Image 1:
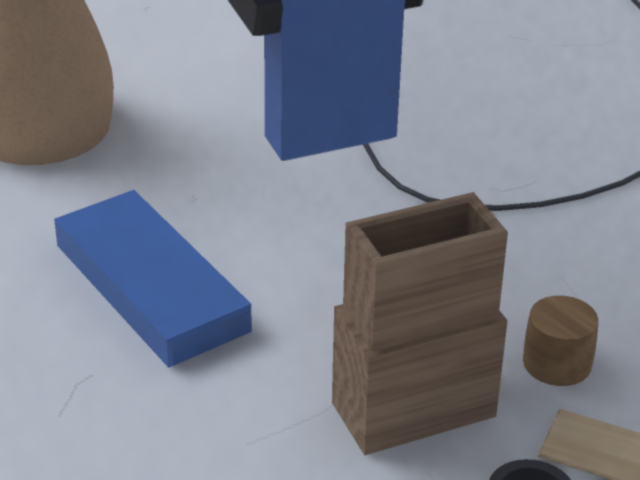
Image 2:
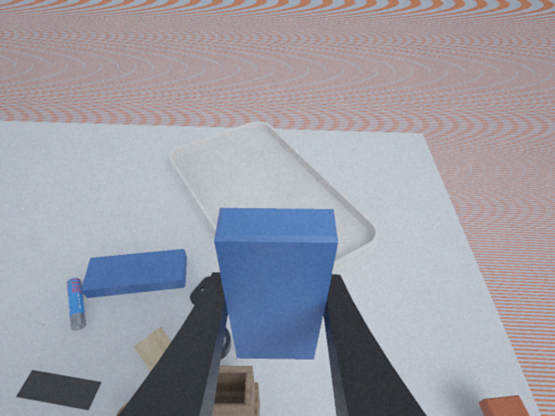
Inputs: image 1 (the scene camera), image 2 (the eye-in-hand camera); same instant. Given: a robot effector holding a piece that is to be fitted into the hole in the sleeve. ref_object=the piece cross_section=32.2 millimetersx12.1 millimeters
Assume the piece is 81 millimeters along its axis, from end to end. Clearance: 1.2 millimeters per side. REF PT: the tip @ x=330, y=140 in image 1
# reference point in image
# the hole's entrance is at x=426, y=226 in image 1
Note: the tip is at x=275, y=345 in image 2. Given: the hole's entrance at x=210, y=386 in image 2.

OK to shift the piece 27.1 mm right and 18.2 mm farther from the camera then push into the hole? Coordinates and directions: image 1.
Yes. It's already straight, so go ahead.
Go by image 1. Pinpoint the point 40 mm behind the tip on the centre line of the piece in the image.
x=334, y=2
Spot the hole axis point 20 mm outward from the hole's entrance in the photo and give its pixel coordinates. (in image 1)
x=430, y=168
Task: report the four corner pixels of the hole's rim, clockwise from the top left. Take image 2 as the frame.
x=178, y=371, x=246, y=371, x=244, y=402, x=173, y=402
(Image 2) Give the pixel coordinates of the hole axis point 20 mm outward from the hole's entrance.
x=205, y=372
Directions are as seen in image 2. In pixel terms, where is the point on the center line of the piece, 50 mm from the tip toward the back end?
x=276, y=283
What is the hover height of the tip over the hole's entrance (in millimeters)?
39.7 mm
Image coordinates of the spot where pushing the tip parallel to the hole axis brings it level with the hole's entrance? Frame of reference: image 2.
x=275, y=377
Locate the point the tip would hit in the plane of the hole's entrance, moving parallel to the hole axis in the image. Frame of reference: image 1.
x=328, y=260
